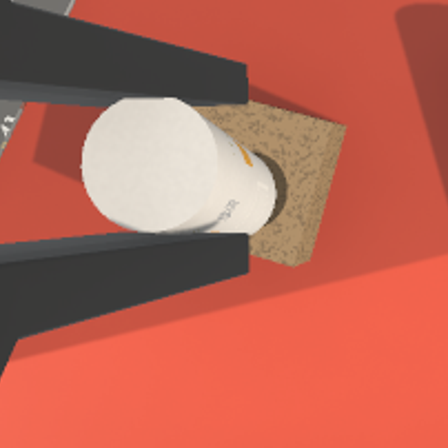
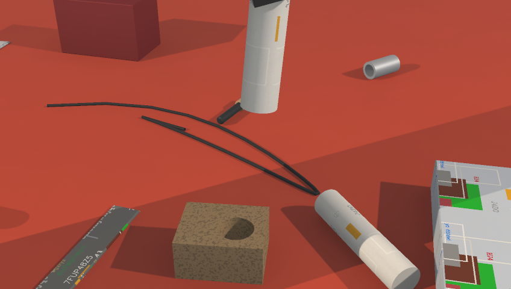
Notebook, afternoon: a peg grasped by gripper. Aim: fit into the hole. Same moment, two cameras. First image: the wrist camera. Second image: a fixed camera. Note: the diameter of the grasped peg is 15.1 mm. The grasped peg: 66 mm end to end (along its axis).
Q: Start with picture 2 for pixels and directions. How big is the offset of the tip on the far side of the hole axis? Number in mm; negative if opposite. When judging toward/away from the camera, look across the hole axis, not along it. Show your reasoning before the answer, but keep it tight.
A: Picture 2: tip at (258, 106), hole at (236, 228)
Picture 1: tip at (229, 193), hole at (249, 190)
Let g be the gap along the axis, d the offset away from picture 2's camera, and s the offset to the right in picture 2
s ≈ 10.4 mm
In picture 2 it looks 48.8 mm out along the axis: 0.79 g + 0.61 d - 0.01 s = 48.8
In picture 1 it looks 0.3 mm across the axis (down is positive): -0.98 d + 0.22 s = 0.3
Solving: g = 60.3 mm, d = 2.0 mm
So: 2.0
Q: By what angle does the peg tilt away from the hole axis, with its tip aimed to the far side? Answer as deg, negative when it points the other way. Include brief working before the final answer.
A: If it were straight, the peg would be seen about 64° from end-on
It's seen about 69° from end-on
Its tail end leans 69 - 64 = 5° to the far side, so its tip points to the near side
So: -5
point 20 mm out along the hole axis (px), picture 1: (227, 192)
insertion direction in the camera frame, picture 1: [0.25, -0.04, 0.97]
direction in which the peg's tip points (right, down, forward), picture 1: [0.14, 0.03, 0.99]
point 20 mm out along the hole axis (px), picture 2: (235, 191)
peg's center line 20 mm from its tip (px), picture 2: (263, 59)
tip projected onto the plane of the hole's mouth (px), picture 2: (258, 225)
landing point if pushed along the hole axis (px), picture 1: (298, 187)
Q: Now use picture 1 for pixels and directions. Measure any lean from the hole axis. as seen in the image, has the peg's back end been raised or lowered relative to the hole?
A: it's been raised.
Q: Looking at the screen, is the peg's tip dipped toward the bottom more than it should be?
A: Yes
